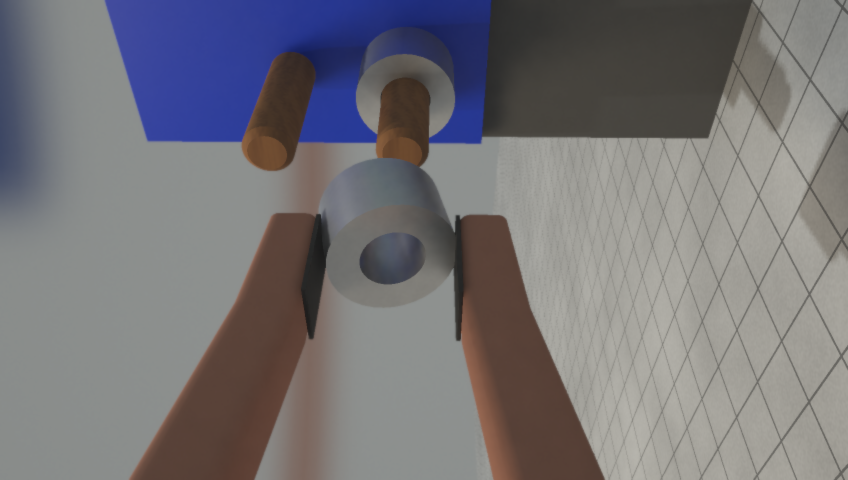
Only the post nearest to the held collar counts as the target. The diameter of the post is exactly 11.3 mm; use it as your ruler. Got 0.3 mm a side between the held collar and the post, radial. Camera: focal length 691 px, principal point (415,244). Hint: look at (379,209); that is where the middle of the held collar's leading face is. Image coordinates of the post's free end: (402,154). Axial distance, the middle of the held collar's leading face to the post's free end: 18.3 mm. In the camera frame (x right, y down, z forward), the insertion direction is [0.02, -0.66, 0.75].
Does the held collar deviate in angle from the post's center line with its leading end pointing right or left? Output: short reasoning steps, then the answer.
Leading end at (379,209)
10 mm back along its center line: (388,241)
If it were straight, that would be at (376,243)
The difference has a component of 11.8 px right
At about 5.59 px/mm, that's 11.8 / 5.59 = 2.1 mm
Its rear end leans asin(2.1 / 10) = 12° that way, so its leading end points left
Answer: left
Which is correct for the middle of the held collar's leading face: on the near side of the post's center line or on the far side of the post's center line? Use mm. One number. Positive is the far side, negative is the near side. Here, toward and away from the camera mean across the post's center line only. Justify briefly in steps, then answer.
Leading end at (379,209), post at (402,154)
Gap along the axis ≈ 18.3 mm
Pushed straight on, it lands at (384,155)
Its miss has a component of 2.8 px to the far side
Scale that way ≈ 3.99 px/mm
Offset = 2.8 / 3.99 = 0.7 mm
Answer: 0.7
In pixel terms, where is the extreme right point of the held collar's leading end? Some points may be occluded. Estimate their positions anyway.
(438,206)
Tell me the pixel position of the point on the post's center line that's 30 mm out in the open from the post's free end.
(396,248)
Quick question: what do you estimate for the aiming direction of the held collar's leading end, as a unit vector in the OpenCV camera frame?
[-0.20, -0.62, 0.76]
